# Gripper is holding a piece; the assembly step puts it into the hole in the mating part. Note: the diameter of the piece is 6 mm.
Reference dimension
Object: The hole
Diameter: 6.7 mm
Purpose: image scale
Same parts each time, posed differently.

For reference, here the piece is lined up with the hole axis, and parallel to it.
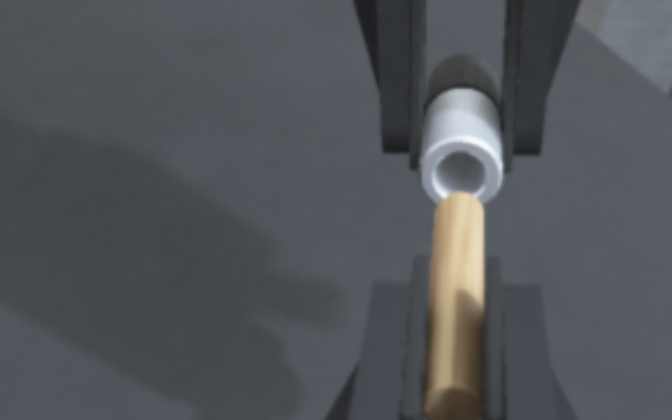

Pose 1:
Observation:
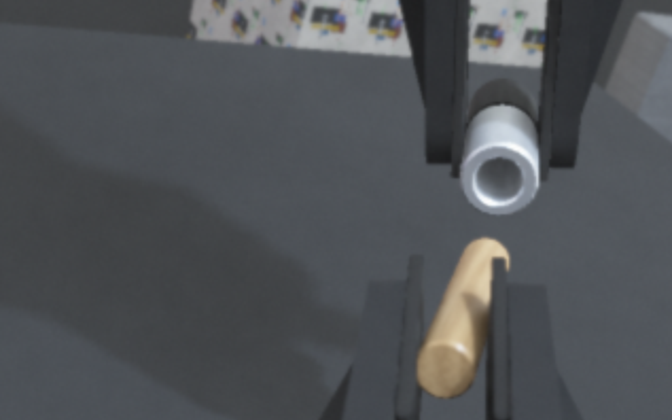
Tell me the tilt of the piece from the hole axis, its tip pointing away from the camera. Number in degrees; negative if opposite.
11
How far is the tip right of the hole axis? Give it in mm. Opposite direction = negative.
-1
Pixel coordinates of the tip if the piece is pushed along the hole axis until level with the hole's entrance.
[489, 201]

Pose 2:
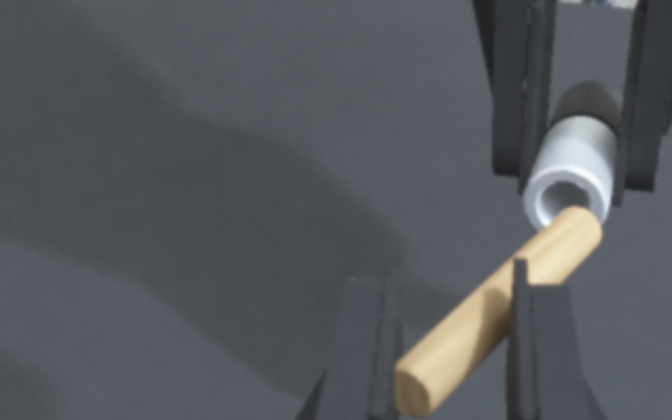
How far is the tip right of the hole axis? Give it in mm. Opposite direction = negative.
3
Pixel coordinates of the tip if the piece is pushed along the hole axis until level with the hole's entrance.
[588, 194]

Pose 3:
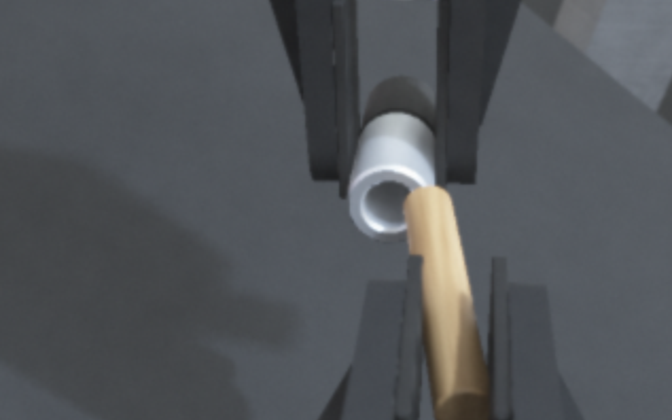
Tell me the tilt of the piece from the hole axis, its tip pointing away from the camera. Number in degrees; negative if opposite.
-2
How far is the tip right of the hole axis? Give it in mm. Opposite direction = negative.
5
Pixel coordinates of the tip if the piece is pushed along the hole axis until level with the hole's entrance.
[427, 199]

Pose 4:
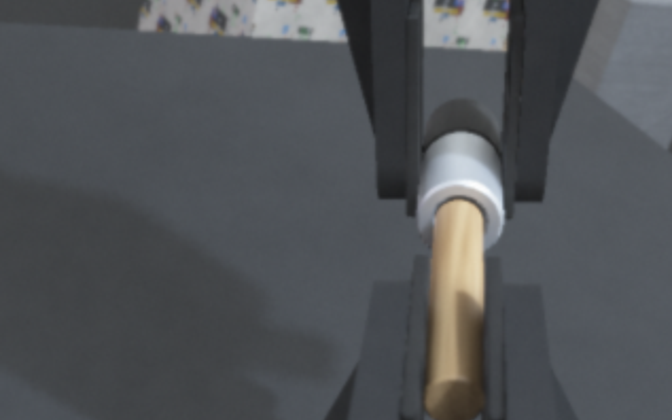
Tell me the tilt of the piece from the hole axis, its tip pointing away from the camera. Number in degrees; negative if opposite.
0
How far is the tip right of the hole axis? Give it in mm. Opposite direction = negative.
0
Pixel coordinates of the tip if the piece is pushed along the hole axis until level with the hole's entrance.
[458, 220]

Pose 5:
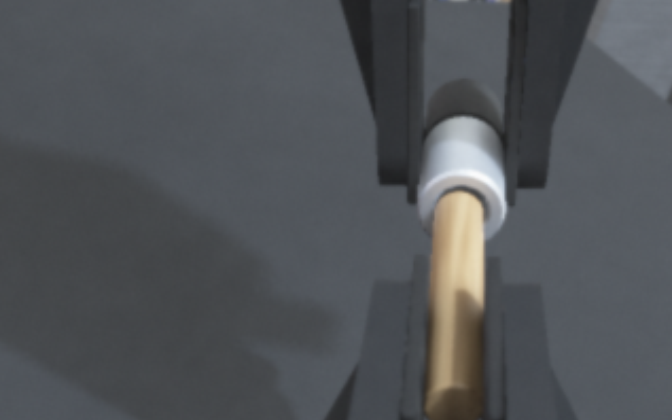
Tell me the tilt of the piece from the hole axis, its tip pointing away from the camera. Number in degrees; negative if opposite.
0
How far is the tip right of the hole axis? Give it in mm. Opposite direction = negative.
0
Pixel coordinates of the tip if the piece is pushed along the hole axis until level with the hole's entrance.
[458, 211]

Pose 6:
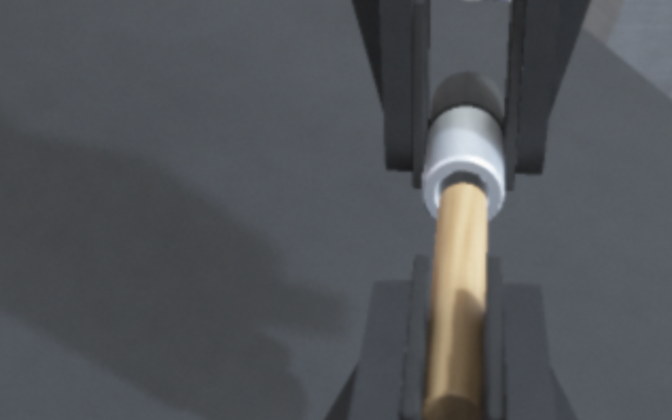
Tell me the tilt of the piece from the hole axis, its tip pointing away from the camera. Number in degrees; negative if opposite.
-3
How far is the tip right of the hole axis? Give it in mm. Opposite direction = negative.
0
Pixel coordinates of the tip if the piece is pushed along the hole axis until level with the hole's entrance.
[464, 168]

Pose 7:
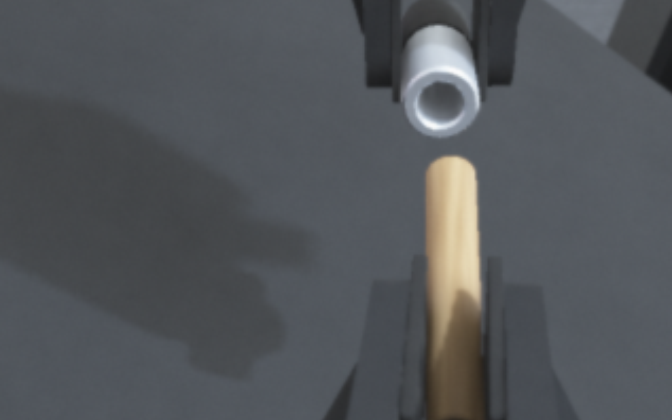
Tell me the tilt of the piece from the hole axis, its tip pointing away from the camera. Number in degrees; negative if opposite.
-12
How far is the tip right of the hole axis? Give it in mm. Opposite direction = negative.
0
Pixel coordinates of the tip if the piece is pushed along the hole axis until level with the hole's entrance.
[441, 80]
